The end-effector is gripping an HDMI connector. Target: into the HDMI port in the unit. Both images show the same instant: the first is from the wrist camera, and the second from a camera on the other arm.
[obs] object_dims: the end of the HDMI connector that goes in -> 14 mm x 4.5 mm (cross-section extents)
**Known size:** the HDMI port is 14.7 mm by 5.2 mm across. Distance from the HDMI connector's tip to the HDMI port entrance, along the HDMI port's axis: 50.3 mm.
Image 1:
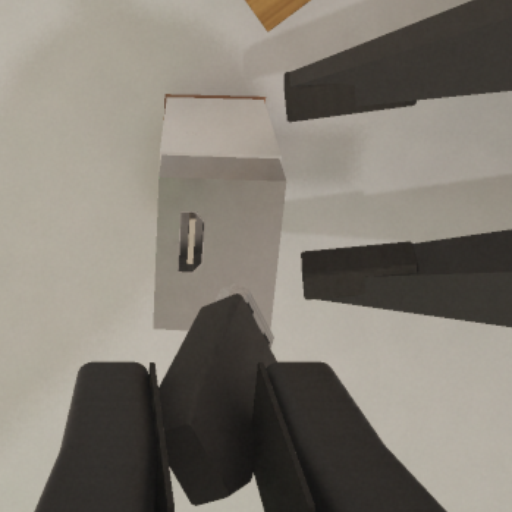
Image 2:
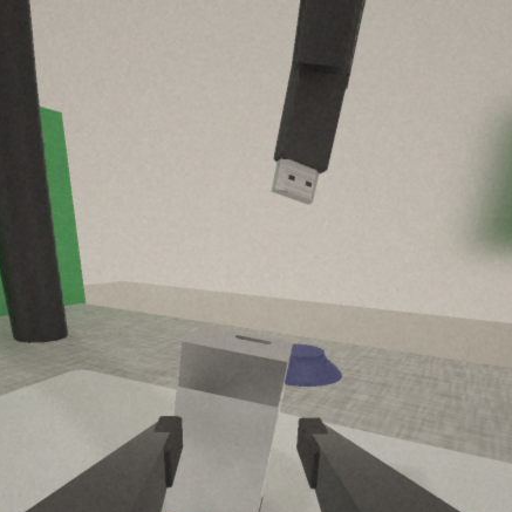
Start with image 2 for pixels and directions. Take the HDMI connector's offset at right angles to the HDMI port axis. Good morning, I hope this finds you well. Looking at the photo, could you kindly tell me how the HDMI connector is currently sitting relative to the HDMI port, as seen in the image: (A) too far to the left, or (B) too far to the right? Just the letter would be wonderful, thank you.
B

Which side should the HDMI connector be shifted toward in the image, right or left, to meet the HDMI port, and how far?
Left, 5.6 mm

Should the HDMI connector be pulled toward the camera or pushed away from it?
pushed

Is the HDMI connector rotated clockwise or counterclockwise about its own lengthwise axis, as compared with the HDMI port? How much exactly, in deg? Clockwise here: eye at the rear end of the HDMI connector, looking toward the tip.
31° counterclockwise

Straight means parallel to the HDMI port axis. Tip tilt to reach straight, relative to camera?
13° away from the camera.

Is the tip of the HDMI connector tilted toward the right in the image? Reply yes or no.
no

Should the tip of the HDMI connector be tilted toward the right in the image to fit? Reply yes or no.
yes

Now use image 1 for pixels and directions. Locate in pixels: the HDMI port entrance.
[191, 242]

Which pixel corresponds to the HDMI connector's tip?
[250, 317]

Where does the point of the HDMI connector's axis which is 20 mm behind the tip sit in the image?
[229, 371]

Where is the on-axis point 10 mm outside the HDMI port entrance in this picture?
[191, 259]

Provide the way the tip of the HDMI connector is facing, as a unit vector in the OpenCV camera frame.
[0.33, -0.41, 0.85]

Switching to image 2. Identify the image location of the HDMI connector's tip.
[293, 197]

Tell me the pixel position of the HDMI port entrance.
[253, 340]

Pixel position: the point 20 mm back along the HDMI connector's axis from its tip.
[308, 126]

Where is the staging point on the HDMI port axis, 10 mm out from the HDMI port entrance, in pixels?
[257, 314]

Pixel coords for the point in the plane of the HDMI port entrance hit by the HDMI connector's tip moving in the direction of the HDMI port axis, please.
[266, 349]

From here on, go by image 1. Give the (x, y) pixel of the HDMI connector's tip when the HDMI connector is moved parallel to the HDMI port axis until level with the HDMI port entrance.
[237, 217]

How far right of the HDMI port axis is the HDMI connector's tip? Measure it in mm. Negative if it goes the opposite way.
10.9

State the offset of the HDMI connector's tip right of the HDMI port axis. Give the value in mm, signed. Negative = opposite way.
10.9

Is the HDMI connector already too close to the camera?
Yes

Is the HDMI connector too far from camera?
No

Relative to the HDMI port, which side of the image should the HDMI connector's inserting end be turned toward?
Left

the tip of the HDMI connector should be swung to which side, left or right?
left
